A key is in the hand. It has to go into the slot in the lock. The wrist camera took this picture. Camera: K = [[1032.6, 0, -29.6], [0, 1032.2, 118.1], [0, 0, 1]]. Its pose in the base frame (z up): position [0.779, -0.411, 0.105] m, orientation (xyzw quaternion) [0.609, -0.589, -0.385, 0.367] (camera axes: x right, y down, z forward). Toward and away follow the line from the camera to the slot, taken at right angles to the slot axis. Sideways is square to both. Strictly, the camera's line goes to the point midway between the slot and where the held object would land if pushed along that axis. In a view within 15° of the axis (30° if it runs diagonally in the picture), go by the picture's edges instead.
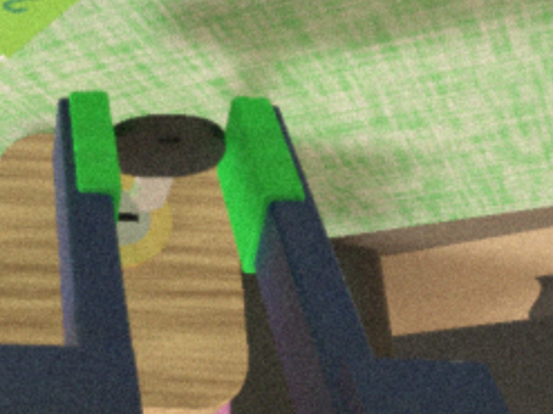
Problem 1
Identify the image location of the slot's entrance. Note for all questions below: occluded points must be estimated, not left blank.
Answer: (122, 217)

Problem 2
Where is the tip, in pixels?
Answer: (143, 207)

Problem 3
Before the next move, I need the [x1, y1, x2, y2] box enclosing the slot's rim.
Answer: [105, 212, 138, 222]

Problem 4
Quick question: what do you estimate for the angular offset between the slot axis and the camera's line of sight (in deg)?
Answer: 22°

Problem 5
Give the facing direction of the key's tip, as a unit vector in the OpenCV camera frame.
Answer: [0.03, 0.44, 0.90]

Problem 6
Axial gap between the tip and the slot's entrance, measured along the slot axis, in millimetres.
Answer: 18.9 mm

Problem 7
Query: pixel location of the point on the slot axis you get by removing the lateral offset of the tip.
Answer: (135, 185)

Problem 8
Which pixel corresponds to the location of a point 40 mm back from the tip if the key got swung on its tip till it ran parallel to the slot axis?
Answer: (181, 124)

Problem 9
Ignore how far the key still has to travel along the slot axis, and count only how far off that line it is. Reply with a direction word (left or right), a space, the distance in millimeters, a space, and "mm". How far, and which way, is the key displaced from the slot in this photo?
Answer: right 3.3 mm

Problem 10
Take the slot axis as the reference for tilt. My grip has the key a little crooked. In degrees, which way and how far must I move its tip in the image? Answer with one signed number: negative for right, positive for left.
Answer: 2°

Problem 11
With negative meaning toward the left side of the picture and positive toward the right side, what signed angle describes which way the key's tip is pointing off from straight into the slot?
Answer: +2°

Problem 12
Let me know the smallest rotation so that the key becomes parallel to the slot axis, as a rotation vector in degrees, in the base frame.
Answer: [0, 0, -2]

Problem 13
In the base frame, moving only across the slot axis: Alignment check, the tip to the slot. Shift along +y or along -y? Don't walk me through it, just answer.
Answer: +y

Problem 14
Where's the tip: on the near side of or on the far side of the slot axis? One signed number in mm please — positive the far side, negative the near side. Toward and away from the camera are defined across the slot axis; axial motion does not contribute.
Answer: -3.7

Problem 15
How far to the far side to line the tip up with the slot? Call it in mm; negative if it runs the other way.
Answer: 3.7

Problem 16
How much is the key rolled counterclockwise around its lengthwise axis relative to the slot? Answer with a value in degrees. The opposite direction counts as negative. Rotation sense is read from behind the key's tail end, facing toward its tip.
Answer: 0

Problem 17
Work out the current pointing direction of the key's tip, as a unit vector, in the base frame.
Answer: [-1.00, -0.04, 0.00]

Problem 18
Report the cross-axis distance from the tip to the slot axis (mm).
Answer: 5.0 mm
